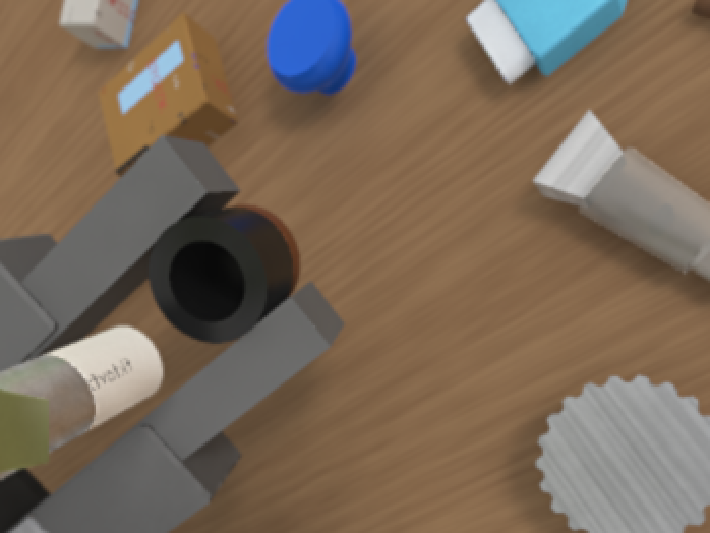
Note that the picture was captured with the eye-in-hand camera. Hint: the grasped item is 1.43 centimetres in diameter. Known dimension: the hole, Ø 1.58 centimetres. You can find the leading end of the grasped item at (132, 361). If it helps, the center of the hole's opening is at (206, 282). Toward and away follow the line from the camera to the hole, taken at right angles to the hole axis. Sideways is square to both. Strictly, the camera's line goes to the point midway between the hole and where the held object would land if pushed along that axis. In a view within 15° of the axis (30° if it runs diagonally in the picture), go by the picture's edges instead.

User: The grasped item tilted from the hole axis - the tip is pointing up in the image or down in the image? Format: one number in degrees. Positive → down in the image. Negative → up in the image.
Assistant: 4

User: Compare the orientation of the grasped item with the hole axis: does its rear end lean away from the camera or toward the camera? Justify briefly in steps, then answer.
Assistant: If it were straight, the grasped item would be seen about 36° from end-on
It's seen about 44° from end-on
Its rear end leans 44 - 36 = 8° away from the camera, so its tip points toward the camera
Answer: away

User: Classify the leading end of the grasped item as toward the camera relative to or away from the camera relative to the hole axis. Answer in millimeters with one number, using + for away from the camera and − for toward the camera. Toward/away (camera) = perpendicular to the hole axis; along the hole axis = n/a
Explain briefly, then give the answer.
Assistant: Tip at (132, 361), hole at (206, 282)
Gap along the axis ≈ 10.6 mm
Pushed straight in, it lands at (158, 345)
Its miss has a component of 74.1 px away from the camera
Scale that way ≈ 4.33 px/mm
Offset = 74.1 / 4.33 = 17.1 mm
Answer: 17.1

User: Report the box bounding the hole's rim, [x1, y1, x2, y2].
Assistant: [169, 240, 245, 322]

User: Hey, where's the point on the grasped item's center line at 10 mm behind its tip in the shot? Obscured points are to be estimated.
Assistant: (96, 379)
